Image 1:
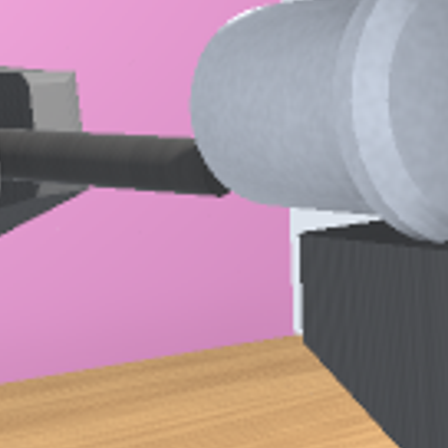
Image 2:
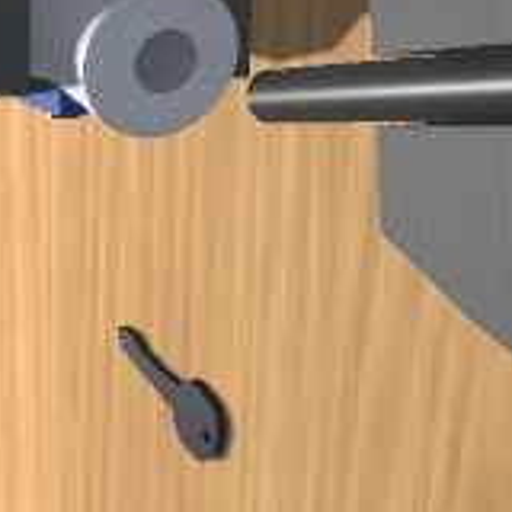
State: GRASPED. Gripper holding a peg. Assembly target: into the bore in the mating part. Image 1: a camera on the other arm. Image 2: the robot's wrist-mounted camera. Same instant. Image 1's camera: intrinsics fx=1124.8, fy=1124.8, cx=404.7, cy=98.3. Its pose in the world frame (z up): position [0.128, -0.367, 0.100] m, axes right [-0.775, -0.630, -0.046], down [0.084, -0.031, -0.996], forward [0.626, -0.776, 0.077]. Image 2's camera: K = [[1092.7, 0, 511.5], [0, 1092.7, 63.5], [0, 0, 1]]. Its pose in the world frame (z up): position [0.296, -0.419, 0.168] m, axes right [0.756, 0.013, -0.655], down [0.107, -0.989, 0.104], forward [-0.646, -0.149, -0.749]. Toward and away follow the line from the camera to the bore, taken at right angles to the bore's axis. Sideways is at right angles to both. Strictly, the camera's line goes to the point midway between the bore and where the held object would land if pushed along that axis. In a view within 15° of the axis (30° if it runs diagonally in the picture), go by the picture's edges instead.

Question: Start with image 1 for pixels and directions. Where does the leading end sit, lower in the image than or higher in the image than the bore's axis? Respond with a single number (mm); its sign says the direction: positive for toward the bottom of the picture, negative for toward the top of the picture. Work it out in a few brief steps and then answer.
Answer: Leading end at (221, 168), bore at (277, 105)
Gap along the axis ≈ 10.7 mm
Pushed straight in, it lands at (282, 171)
Its miss has a component of 65.6 px toward the bottom of the picture
Scale that way ≈ 11.65 px/mm
Offset = 65.6 / 11.65 = 5.6 mm
=> 5.6
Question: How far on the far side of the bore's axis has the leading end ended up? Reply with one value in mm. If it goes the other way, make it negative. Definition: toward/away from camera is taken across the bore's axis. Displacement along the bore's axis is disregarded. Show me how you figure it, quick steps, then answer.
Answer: Image 1: leading end at (221, 168), bore at (277, 105)
Image 2: leading end at (270, 96), bore at (166, 61)
Let g be the gap along the axis, d the offset away from image 1's camera, and s the offset downward in image 1
s ≈ 5.6 mm
In image 1 it looks 5.4 mm out along the axis: 0.53 g - 0.85 d + 0.05 s = 5.4
In image 2 it looks 10.1 mm out along the axis: 0.57 g + 0.48 d + 0.67 s = 10.1
Solving: g = 10.6 mm, d = 0.6 mm
=> 0.6
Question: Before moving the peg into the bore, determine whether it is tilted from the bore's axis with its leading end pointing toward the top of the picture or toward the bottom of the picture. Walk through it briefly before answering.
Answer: Leading end at (221, 168)
20 mm back along its center line: (67, 157)
If it were straight, that would be at (129, 163)
The difference has a component of 6.3 px toward the top of the picture
At about 9.56 px/mm, that's 6.3 / 9.56 = 0.7 mm
Its tail end leans asin(0.7 / 20) = 2° that way, so its leading end points toward the bottom of the picture
=> Down
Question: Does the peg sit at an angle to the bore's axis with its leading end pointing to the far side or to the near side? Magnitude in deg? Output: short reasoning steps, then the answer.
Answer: Leading end at (221, 168)
20 mm back along its center line: (67, 157)
If it were straight, that would be at (129, 163)
The difference has a component of 68.2 px to the near side
At about 9.09 px/mm, that's 68.2 / 9.09 = 7.5 mm
Its tail end leans asin(7.5 / 20) = 22° that way, so its leading end points to the far side
=> 22° to the far side
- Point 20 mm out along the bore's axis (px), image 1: (170, 109)
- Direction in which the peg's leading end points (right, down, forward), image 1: [0.87, 0.02, -0.49]
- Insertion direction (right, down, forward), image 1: [0.62, -0.02, -0.78]
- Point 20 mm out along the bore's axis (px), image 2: (274, 132)
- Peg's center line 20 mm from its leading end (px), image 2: (390, 90)
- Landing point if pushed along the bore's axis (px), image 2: (215, 61)
